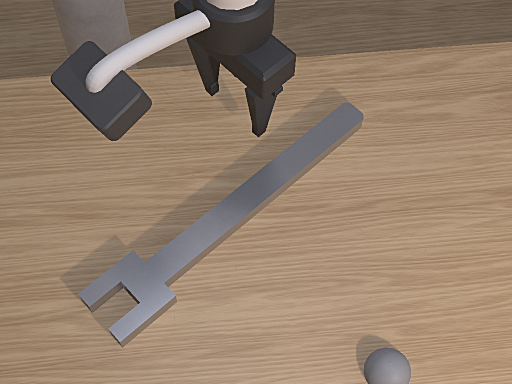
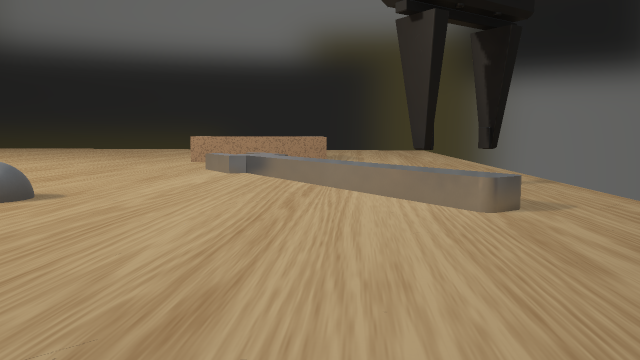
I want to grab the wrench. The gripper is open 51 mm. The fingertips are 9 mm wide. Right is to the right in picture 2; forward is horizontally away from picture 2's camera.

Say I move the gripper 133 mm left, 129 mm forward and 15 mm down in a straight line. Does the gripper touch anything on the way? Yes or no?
Yes
